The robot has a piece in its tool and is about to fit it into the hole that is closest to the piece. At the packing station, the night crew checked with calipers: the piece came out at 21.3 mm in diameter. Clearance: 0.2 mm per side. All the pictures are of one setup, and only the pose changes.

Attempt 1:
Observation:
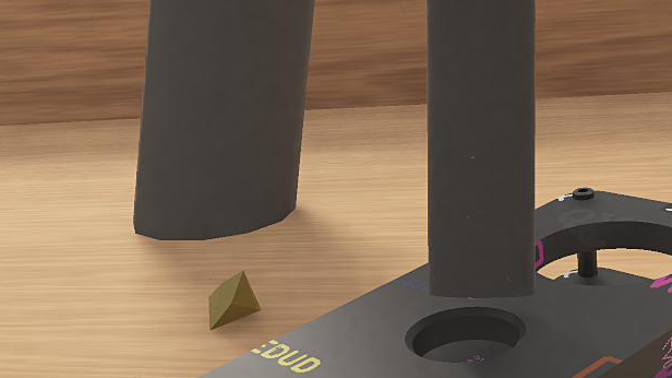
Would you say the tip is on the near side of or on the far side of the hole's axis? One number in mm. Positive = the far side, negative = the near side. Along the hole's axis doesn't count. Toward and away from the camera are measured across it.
3.8
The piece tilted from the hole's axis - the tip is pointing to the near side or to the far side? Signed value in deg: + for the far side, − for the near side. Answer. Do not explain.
-20.2
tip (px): (480, 293)
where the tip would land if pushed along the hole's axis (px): (483, 322)

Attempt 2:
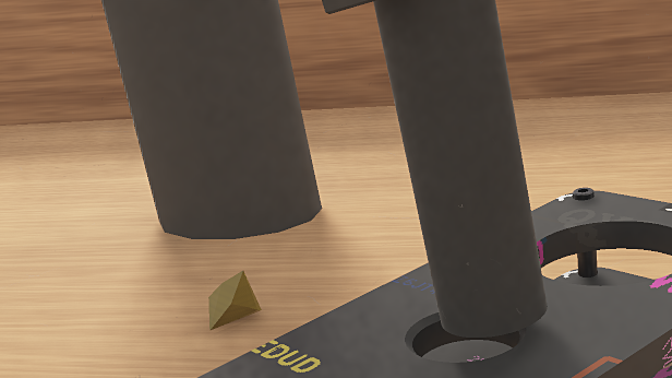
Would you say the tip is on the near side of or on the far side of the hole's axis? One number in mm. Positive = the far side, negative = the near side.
0.9
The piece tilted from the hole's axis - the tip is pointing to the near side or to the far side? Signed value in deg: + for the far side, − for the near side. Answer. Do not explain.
-2.1
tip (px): (493, 313)
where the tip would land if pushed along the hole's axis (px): (495, 328)

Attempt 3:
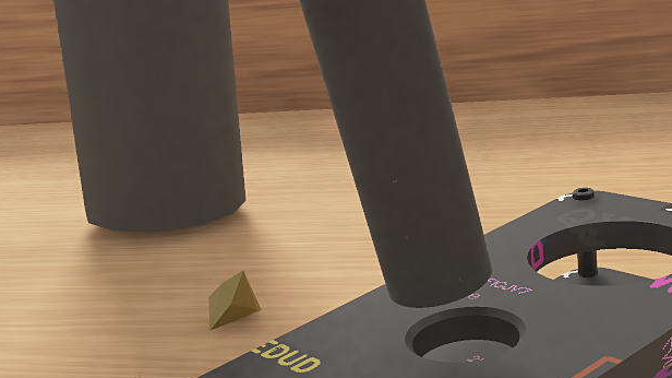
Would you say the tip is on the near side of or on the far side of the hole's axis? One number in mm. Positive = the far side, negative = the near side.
2.1
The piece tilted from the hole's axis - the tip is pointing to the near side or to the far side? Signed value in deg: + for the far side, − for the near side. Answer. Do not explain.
3.7
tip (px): (439, 279)
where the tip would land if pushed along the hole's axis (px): (445, 330)

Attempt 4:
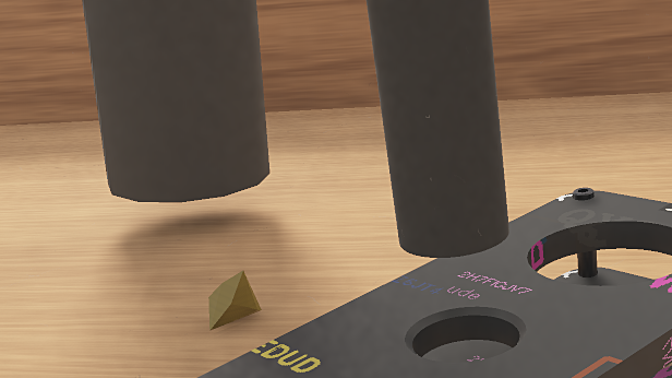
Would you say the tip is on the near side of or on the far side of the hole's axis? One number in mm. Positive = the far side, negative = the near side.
0.0
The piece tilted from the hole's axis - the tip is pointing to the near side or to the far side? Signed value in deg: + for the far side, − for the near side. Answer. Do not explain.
0.0
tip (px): (453, 235)
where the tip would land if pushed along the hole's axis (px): (464, 333)

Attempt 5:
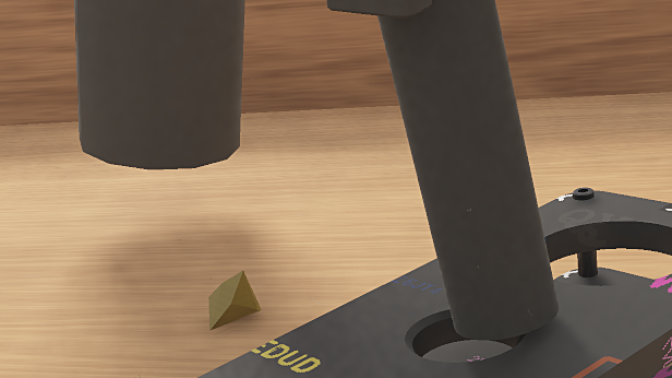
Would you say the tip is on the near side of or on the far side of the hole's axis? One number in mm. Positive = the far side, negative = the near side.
2.8
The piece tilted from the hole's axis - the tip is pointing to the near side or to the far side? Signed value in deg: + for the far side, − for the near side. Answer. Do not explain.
-3.0
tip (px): (505, 316)
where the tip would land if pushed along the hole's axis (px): (506, 322)

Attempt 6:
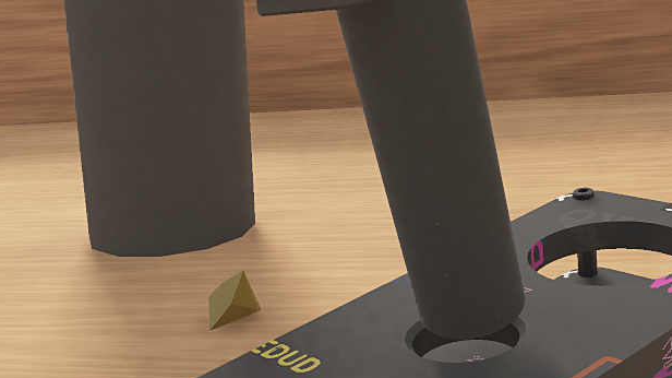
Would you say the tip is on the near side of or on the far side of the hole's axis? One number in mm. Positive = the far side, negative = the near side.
0.3
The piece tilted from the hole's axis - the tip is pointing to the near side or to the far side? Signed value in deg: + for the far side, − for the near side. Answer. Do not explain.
11.5
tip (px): (471, 304)
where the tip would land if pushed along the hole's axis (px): (474, 331)

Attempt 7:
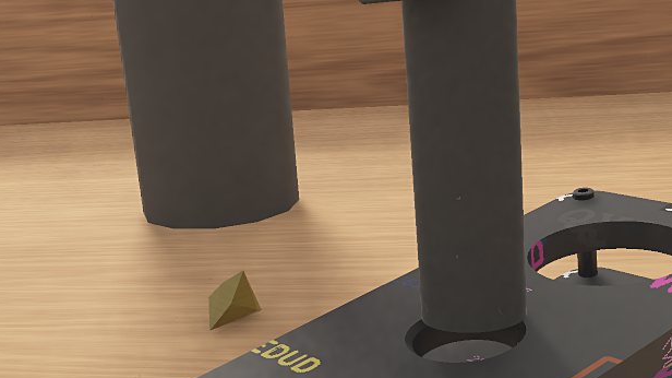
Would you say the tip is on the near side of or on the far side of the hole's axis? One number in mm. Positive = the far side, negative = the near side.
4.4
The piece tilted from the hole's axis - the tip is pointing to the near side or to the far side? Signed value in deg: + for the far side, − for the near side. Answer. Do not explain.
-7.4
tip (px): (473, 315)
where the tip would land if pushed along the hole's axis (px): (474, 322)
